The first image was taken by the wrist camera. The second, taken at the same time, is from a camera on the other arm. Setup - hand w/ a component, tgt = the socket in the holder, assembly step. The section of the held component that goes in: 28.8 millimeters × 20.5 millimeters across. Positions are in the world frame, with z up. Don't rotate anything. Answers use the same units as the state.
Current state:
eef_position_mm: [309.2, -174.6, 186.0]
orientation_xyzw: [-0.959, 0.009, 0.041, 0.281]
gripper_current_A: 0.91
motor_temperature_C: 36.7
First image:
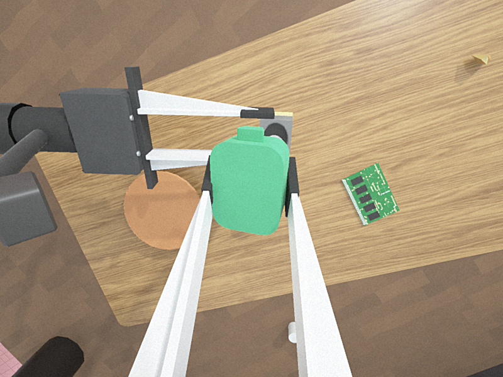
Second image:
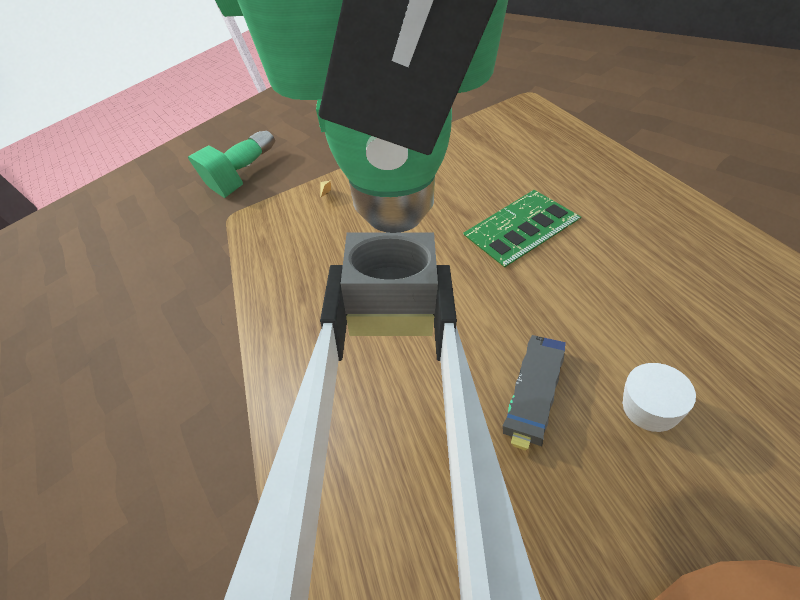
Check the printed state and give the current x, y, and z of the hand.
[309.2, -174.6, 186.0]
